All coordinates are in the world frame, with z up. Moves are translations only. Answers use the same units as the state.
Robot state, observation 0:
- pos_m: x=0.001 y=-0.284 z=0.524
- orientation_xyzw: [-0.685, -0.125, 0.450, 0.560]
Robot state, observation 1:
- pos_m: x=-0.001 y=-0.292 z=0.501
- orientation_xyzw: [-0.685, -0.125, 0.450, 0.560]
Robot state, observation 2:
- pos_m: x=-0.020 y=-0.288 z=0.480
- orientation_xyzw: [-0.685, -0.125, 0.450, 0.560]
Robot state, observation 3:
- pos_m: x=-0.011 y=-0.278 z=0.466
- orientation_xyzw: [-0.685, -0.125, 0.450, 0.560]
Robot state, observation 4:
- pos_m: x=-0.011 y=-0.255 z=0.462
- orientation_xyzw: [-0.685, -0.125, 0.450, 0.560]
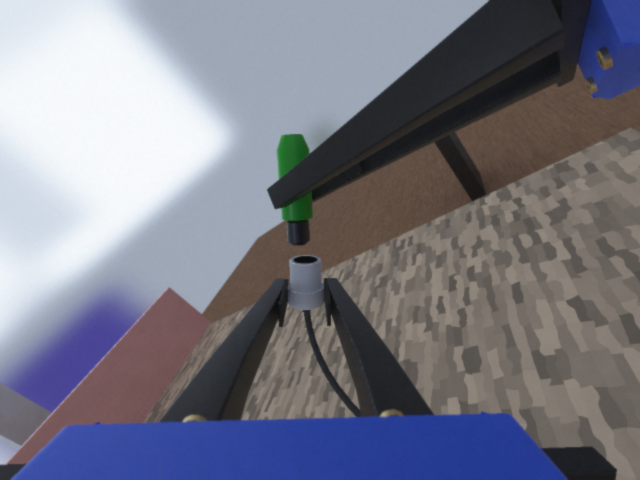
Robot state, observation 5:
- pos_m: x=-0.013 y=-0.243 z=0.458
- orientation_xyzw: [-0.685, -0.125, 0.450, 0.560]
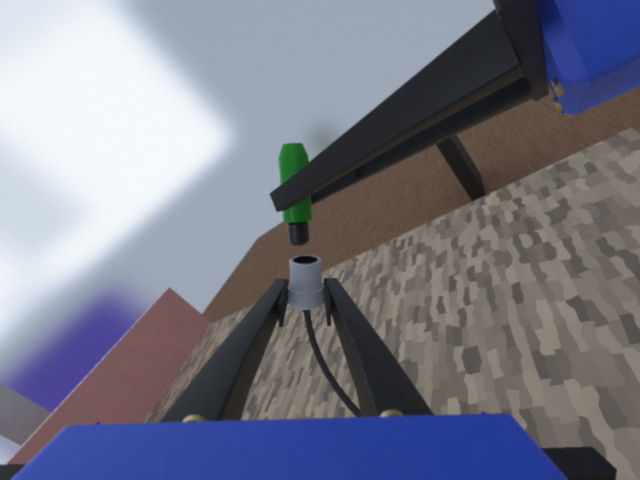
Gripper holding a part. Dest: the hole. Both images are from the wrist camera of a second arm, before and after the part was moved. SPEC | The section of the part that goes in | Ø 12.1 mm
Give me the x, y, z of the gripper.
x=-0.013 y=-0.243 z=0.458
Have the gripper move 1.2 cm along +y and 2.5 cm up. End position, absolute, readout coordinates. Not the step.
x=-0.013 y=-0.231 z=0.483
